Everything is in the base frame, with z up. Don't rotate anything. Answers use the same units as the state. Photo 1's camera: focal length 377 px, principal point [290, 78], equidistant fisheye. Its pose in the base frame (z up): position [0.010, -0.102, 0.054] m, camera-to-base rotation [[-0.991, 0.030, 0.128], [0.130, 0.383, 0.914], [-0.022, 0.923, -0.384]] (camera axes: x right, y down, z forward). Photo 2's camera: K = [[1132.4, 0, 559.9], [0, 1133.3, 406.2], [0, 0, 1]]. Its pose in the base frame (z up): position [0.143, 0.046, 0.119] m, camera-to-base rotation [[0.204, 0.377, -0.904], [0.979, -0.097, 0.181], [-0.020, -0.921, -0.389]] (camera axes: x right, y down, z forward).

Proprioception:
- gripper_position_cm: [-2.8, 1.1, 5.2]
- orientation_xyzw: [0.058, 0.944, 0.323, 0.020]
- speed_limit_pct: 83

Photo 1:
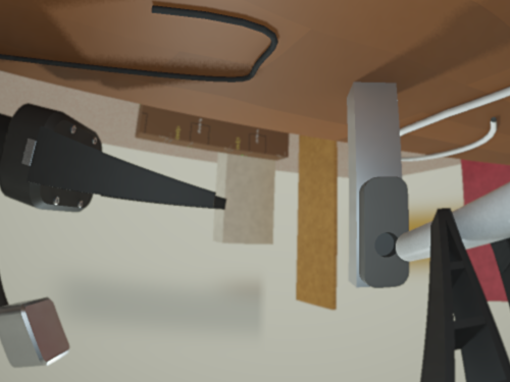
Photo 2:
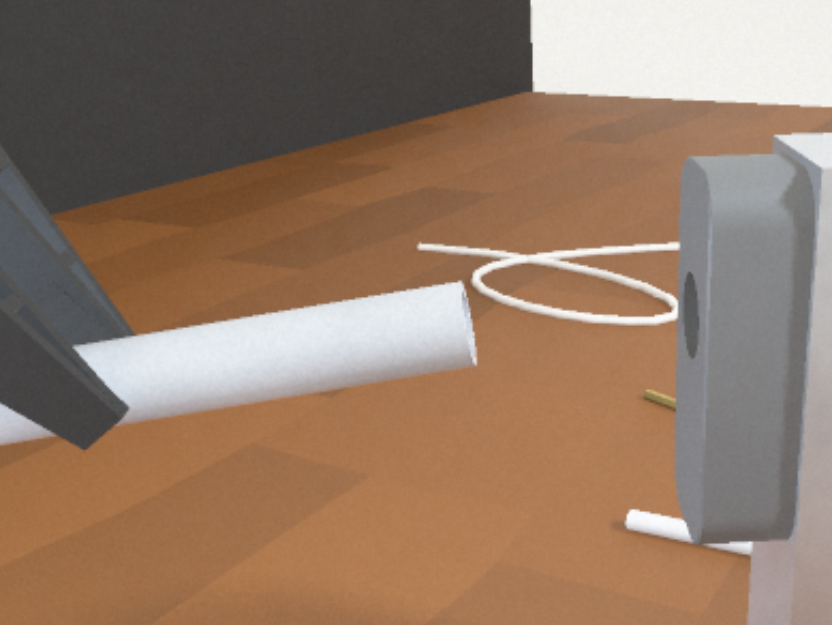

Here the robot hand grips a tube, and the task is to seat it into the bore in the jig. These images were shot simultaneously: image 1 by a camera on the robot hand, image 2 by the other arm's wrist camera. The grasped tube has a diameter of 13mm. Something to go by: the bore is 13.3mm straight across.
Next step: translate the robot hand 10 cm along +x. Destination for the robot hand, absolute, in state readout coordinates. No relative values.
[7.2, 1.1, 5.2]

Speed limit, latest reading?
83%
